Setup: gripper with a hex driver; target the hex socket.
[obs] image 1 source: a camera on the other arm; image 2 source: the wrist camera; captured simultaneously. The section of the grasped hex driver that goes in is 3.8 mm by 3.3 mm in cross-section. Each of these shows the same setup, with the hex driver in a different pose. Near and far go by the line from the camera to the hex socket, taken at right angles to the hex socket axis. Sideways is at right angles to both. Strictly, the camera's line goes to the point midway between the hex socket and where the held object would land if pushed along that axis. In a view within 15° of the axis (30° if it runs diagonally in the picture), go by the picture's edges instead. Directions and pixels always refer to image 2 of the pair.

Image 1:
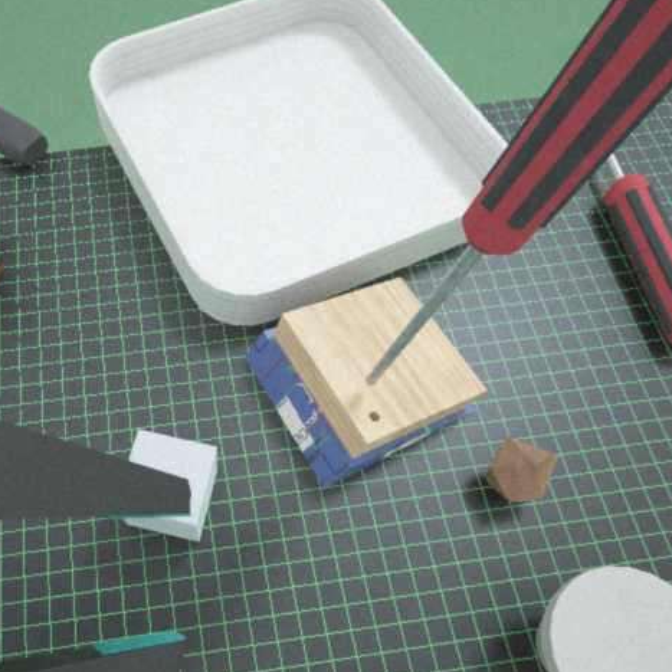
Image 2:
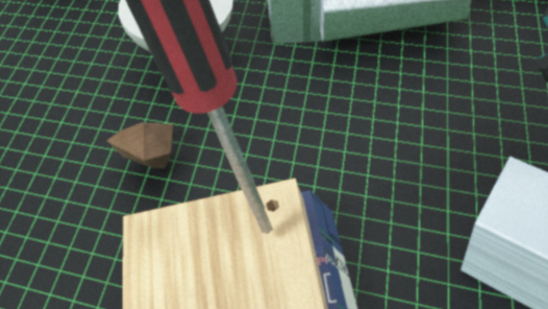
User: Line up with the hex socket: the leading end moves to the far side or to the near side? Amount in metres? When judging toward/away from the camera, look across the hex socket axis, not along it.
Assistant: 0.009 m to the far side
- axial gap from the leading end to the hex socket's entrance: 0.005 m

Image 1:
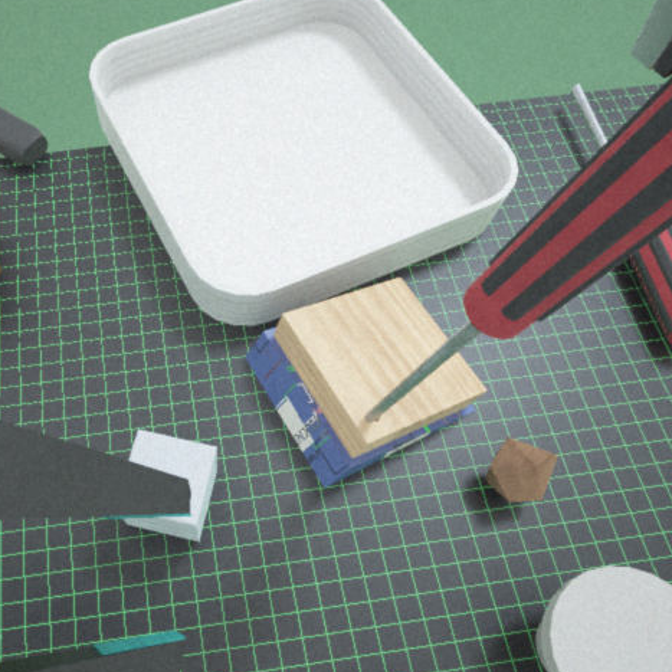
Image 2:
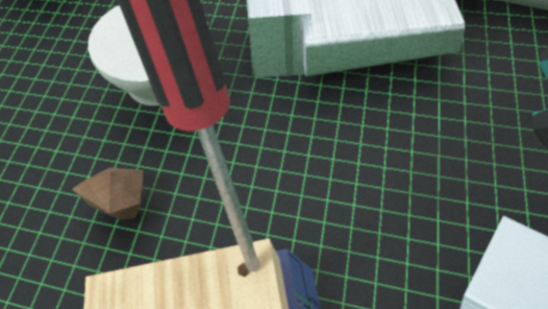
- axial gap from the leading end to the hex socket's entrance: 0.001 m

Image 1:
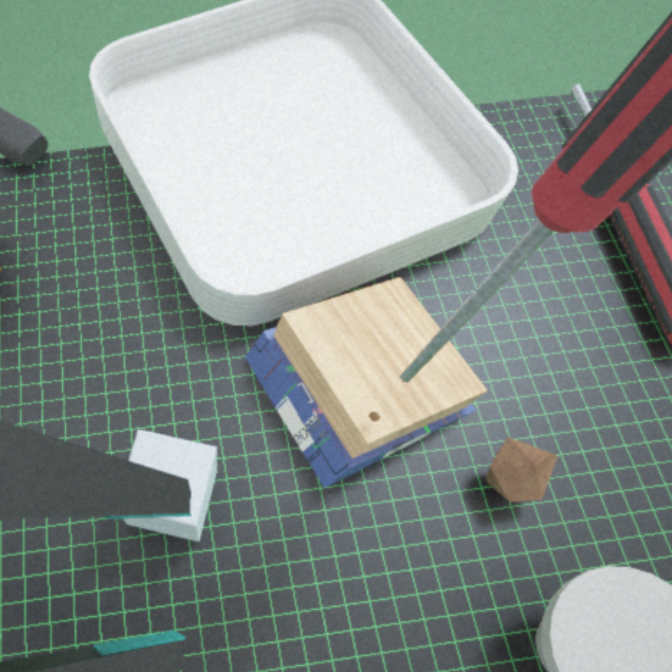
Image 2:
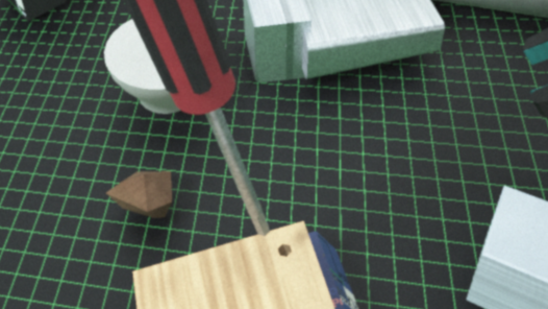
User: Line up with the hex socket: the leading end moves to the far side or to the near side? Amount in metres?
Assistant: 0.002 m to the far side
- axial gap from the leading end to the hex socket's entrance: 0.017 m
